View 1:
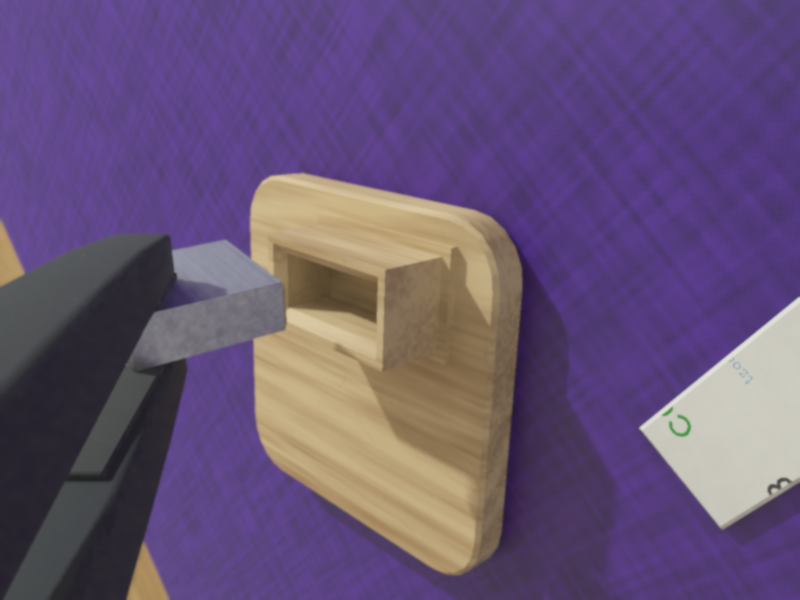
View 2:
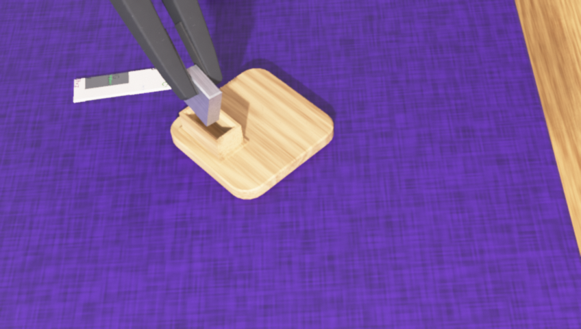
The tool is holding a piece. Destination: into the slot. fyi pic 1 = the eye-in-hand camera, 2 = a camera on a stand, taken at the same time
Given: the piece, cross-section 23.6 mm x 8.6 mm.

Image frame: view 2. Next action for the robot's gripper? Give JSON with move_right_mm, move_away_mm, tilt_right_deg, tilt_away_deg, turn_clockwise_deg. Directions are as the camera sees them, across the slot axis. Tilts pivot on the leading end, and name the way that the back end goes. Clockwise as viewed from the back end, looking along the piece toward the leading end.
{"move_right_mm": 4.0, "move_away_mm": 3.8, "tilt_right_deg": -10, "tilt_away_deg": 7, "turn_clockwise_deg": -4}
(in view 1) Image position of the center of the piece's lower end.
[258, 281]
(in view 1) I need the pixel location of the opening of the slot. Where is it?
[321, 298]
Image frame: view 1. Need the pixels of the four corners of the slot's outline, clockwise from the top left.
[279, 254], [369, 285], [368, 346], [280, 309]
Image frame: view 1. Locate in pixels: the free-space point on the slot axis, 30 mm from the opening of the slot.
[174, 334]
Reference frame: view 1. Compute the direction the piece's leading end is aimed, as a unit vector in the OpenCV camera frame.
[0.84, -0.23, 0.50]
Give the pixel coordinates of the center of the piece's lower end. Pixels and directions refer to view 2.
[200, 109]
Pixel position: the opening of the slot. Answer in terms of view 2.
[209, 119]
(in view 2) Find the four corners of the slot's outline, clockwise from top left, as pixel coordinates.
[187, 112], [202, 102], [231, 125], [216, 136]
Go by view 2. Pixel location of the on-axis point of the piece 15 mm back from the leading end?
[201, 93]
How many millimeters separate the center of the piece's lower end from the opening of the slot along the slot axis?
13.1 mm
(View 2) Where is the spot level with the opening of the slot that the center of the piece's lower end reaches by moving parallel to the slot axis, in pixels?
[203, 125]
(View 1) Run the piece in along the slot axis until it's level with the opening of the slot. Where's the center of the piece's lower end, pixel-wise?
[317, 268]
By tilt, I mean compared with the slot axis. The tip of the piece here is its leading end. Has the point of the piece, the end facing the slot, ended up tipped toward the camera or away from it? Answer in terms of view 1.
Toward the camera
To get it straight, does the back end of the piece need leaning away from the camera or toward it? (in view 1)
Toward the camera
